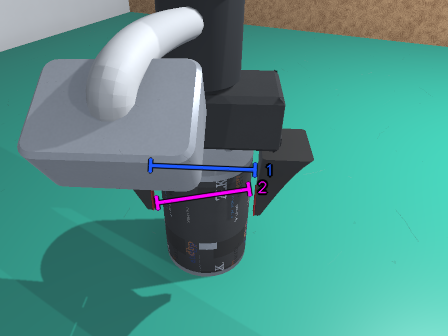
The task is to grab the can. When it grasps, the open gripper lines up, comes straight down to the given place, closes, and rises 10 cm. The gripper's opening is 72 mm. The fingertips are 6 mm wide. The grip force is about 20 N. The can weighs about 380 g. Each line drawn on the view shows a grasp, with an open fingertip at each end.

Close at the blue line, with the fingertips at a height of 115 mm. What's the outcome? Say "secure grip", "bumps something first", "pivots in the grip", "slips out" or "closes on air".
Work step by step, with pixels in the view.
Open fingertips: [150, 165] and [255, 169]
Way in: clear.
Between the pads: nothing. They close 5 mm short of it.
Answer: closes on air
